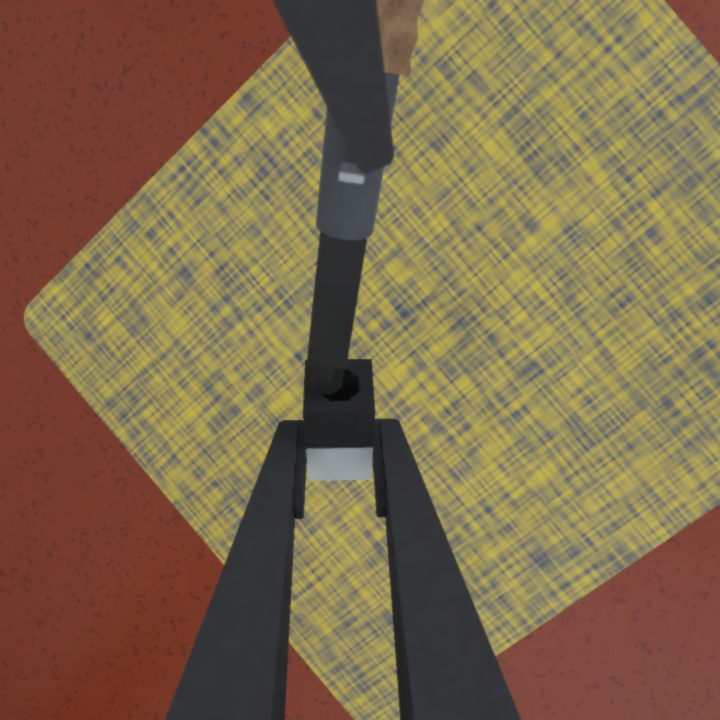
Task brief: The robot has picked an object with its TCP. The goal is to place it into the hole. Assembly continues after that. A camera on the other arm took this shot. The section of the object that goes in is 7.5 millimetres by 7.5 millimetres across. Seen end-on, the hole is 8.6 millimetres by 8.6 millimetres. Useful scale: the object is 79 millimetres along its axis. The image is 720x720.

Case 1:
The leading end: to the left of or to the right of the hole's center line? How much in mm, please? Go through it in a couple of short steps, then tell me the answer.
Leading end at (324, 382), hole at (338, 384)
Gap along the axis ≈ 0.8 mm
Pushed straight in, it lands at (324, 384)
Its miss has a component of 14.7 px to the left
Scale that way ≈ 4.8 px/mm
Offset = 14.7 / 4.8 = 3.1 mm
Final answer: Left, 3.1 mm
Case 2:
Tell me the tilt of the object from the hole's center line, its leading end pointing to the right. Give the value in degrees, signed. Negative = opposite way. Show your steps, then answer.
Leading end at (324, 382)
30 mm back along its center line: (341, 253)
If it were straight, that would be at (319, 264)
The difference has a component of 22.1 px to the right
At about 5.88 px/mm, that's 22.1 / 5.88 = 3.8 mm
Its tail end leans asin(3.8 / 30) = 7° that way, so its leading end points to the left
Final answer: -7
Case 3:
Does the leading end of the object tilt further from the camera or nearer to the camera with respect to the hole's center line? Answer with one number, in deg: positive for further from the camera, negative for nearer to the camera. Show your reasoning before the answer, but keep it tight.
If it were straight, the object would be seen about 41° from end-on
It's seen about 48° from end-on
Its tail end leans 48 - 41 = 7° further from the camera, so its leading end points nearer to the camera
Final answer: -7
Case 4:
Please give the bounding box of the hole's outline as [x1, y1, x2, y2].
[318, 369, 359, 400]
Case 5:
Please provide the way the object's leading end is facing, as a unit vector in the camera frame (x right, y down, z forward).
[-0.13, 0.77, 0.63]
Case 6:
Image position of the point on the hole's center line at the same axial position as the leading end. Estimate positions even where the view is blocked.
(338, 382)
